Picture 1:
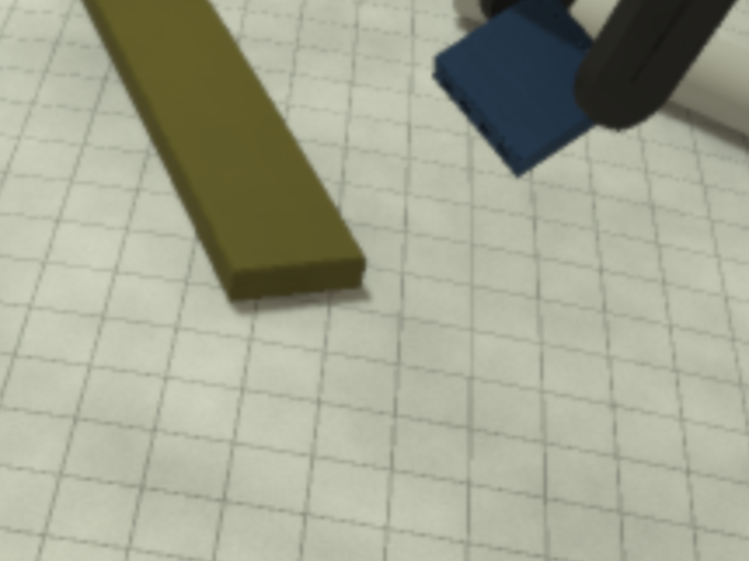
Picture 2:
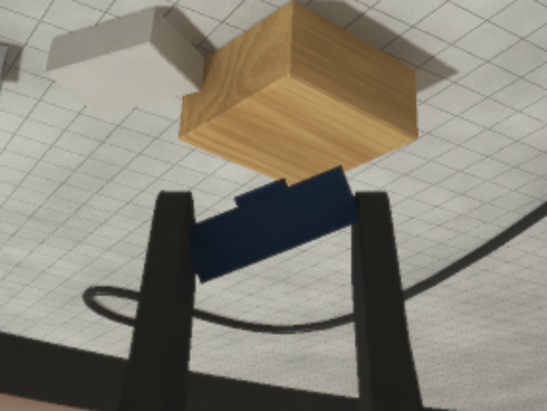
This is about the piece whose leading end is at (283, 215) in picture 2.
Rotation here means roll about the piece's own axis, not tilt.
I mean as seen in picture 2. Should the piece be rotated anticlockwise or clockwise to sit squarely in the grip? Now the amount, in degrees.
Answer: 22.0° clockwise
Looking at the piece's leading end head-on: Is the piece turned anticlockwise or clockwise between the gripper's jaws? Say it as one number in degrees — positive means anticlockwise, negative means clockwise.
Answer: -22.0
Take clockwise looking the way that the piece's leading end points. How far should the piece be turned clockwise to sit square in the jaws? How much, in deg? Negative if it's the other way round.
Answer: 22.0
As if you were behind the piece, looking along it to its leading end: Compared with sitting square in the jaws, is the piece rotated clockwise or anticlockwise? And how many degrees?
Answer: 22.0° anticlockwise
